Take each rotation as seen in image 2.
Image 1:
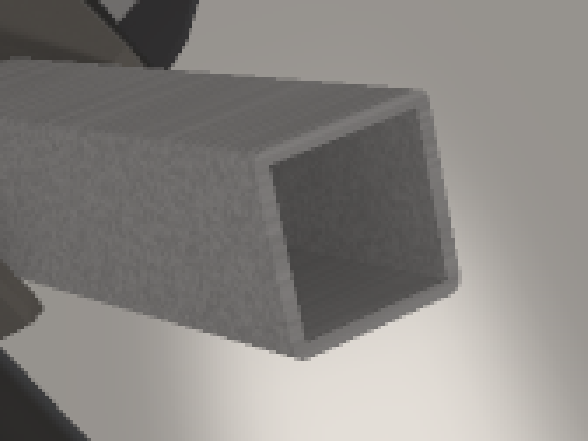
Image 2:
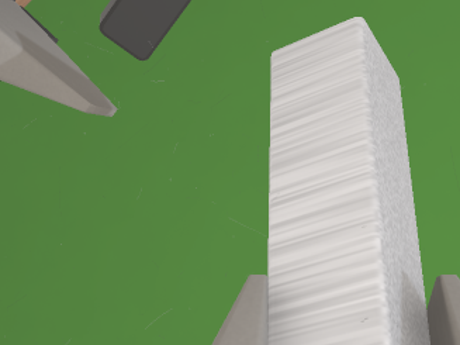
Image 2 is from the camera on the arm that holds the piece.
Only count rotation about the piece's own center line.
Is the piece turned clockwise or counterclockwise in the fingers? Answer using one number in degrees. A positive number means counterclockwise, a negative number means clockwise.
29

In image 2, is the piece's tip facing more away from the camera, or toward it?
away
